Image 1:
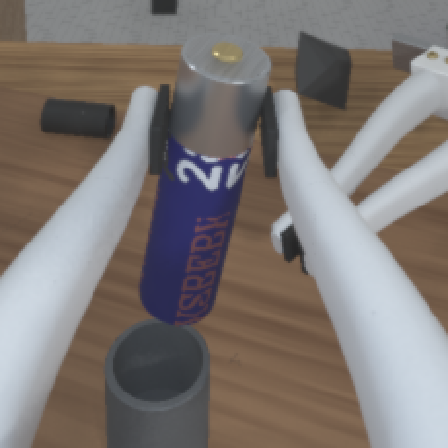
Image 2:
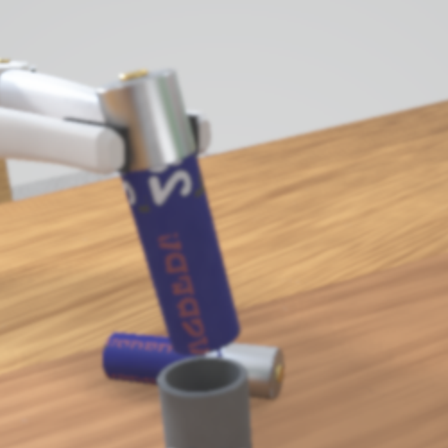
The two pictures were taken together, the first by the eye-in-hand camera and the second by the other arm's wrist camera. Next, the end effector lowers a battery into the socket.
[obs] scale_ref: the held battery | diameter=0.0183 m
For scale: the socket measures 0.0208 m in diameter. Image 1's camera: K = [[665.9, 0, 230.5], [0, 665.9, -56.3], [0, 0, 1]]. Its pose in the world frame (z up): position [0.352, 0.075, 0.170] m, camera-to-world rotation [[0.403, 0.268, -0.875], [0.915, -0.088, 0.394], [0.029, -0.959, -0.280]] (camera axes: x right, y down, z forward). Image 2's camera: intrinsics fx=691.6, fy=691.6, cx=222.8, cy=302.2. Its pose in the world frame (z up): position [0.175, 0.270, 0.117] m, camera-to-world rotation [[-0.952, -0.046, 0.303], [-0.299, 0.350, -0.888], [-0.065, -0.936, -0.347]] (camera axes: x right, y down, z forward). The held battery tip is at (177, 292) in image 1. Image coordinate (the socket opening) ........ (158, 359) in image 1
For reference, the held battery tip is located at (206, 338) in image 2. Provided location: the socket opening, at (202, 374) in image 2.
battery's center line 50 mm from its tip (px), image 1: (214, 117)
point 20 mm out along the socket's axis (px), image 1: (157, 289)
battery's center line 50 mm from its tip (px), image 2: (153, 145)
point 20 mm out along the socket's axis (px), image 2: (197, 305)
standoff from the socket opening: 13.5 mm
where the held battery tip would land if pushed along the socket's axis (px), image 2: (210, 386)
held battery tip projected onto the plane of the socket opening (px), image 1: (177, 337)
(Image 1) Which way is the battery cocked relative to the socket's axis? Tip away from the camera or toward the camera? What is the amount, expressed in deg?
away, 6°
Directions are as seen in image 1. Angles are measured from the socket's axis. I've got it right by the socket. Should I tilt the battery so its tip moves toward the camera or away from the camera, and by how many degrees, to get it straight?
Tip toward the camera, 6°
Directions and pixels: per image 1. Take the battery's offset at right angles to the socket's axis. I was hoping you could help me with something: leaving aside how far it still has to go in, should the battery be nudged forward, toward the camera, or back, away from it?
forward
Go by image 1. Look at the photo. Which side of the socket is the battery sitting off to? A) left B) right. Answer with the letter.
B
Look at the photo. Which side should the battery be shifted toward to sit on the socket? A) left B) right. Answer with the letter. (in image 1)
A
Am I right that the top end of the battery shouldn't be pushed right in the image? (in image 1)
Yes
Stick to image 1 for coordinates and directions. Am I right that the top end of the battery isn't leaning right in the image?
No
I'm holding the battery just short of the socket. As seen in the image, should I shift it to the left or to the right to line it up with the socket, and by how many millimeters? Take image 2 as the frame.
To the left, 1.7 mm
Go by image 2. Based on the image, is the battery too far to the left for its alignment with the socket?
No
